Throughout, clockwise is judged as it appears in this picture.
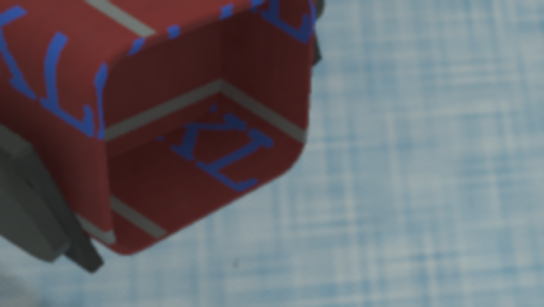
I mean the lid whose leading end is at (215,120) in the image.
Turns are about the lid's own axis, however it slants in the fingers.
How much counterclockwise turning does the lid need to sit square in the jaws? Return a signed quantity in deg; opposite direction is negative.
+20.9

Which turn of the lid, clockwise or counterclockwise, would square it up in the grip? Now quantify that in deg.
counterclockwise, 20.9°
